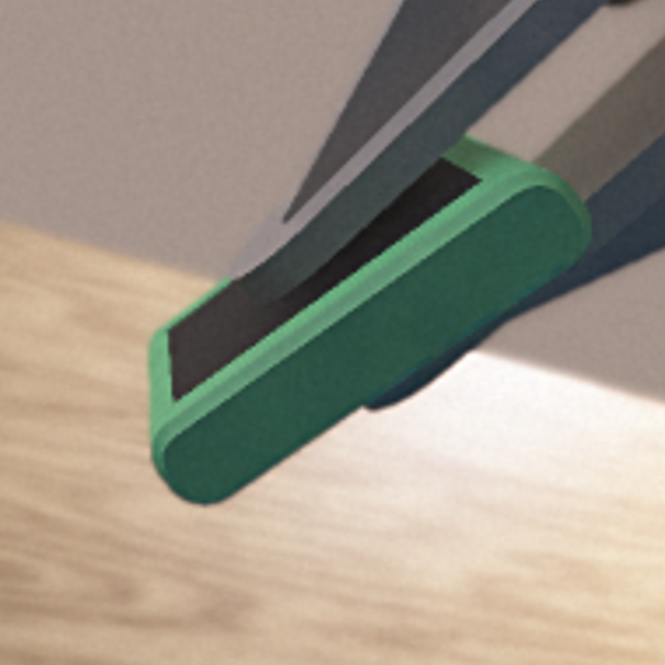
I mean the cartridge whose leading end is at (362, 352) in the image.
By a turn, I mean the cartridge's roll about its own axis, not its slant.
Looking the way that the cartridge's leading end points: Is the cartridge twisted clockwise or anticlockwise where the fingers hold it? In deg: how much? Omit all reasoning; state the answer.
Anticlockwise, 7°
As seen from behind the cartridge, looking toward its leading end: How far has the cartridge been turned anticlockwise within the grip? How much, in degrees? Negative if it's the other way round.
7
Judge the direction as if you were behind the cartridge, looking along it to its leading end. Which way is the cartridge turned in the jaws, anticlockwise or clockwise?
Anticlockwise
